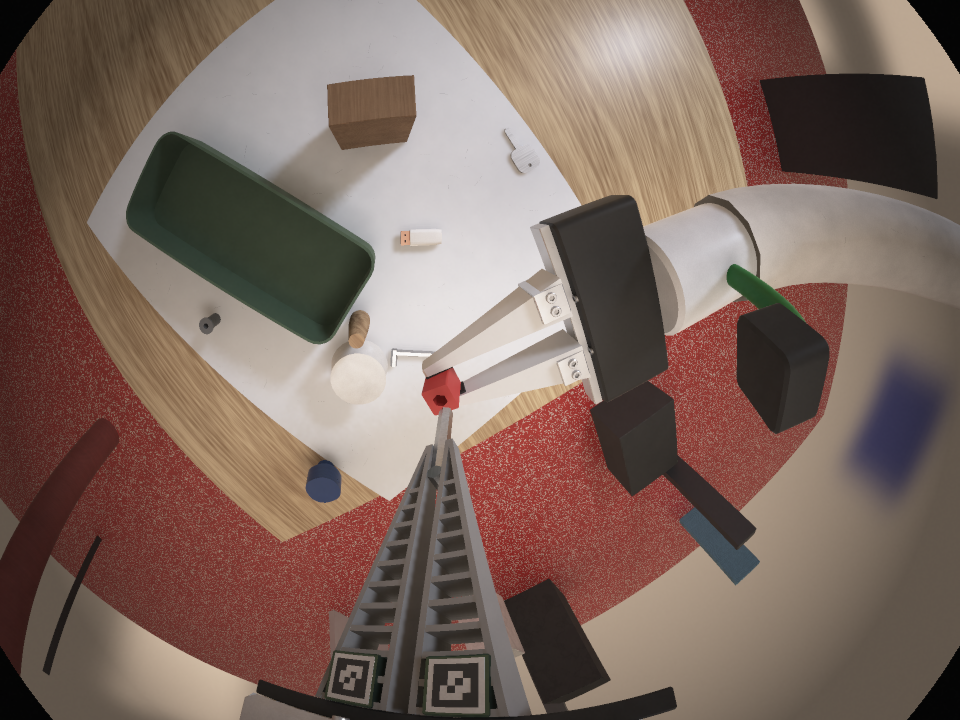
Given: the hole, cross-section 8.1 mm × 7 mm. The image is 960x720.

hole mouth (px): x=440, y=400
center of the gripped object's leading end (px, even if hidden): x=446, y=411
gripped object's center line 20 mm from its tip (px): x=443, y=437
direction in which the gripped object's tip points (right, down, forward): [-0.01, -0.47, 0.88]
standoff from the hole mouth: 8.4 mm
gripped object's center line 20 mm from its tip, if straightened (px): x=442, y=438
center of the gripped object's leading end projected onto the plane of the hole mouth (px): x=447, y=402

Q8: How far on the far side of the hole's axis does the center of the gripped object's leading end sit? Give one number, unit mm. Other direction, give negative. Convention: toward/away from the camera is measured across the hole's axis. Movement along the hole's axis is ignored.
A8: 0.3

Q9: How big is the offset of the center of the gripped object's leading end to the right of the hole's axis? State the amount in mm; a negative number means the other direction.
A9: 3.9

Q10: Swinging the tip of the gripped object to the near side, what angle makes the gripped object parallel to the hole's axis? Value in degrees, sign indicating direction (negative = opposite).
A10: 1
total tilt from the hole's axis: 1 deg
